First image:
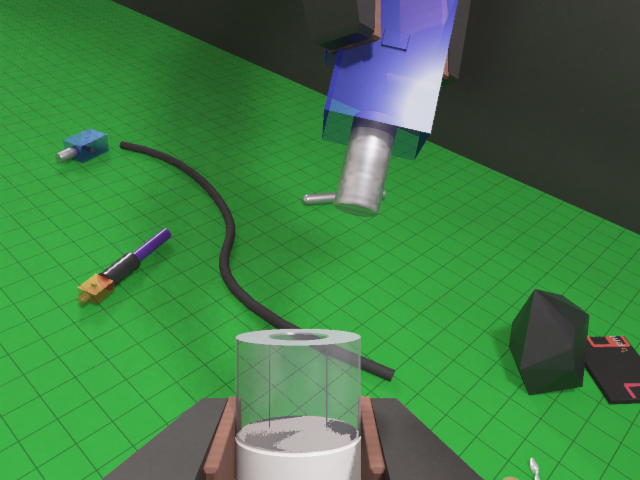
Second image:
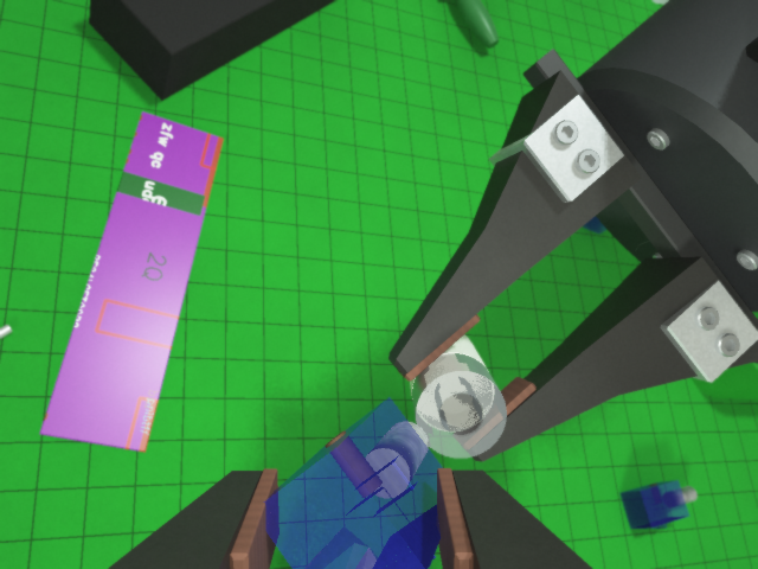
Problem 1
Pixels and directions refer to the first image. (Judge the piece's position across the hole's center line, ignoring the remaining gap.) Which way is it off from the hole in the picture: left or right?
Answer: Right

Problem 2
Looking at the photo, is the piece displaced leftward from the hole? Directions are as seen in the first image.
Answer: No

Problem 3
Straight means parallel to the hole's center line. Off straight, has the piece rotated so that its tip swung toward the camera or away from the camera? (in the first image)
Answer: Toward the camera

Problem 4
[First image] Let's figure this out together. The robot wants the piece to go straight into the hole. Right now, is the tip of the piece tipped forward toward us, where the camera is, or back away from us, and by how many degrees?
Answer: Forward toward us, 8 degrees.

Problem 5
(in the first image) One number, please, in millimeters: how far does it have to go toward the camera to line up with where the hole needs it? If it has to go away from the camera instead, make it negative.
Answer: +8 mm

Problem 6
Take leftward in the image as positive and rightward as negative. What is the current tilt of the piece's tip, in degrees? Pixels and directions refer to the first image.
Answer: 13°
